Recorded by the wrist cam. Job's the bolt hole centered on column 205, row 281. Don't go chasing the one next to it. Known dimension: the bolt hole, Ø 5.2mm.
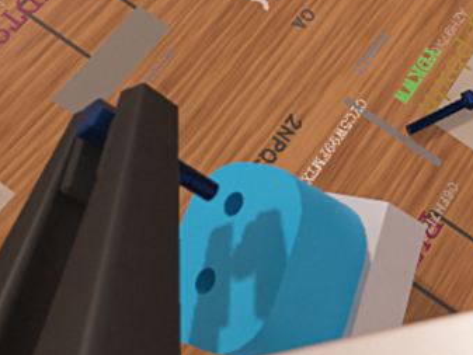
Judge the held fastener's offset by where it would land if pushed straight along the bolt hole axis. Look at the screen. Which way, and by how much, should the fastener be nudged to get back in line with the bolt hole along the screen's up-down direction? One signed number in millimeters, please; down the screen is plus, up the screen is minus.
+15.2 mm

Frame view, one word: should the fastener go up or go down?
down

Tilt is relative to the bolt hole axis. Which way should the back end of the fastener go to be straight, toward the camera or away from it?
Toward the camera, by 10.0°.

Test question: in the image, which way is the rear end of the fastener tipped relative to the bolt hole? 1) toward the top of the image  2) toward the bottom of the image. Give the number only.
1

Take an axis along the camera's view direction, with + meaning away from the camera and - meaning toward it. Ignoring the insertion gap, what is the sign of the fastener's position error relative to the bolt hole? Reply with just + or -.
-

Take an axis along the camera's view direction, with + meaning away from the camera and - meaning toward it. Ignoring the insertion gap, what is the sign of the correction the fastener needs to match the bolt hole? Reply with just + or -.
+
